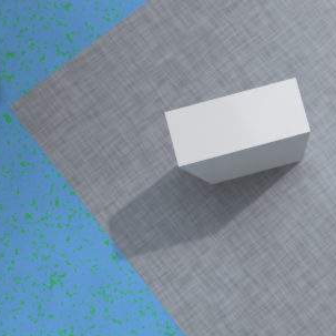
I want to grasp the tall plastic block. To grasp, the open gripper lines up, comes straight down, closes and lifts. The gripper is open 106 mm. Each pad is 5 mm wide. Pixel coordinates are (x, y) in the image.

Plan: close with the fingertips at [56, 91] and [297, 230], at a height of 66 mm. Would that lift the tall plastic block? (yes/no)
no
